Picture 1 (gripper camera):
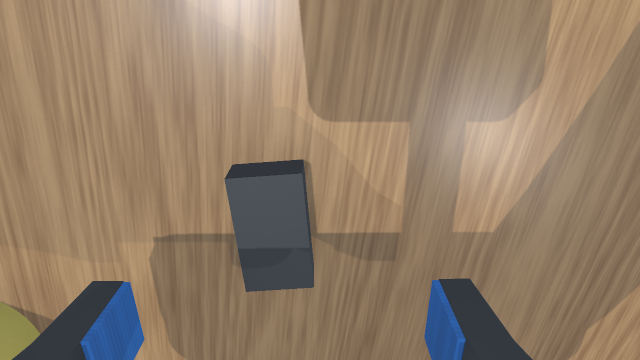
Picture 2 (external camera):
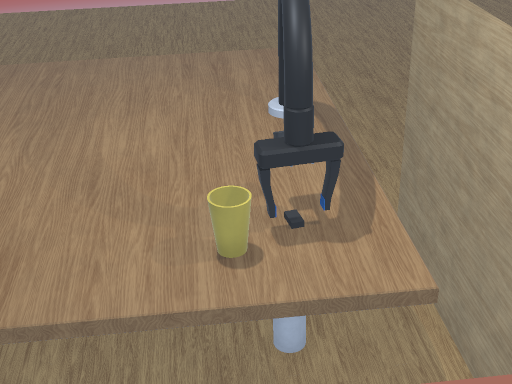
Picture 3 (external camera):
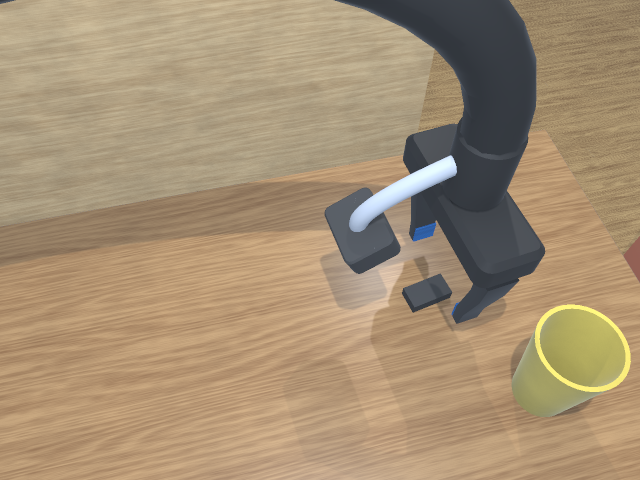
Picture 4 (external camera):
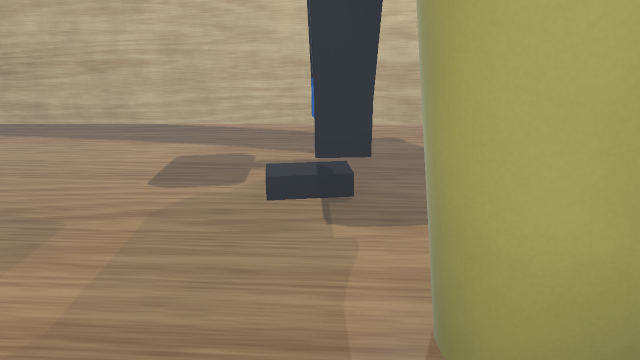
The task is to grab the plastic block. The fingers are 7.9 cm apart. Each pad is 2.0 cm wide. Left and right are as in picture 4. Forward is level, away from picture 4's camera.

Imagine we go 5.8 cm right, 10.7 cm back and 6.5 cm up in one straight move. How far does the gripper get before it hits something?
About 3.9 cm
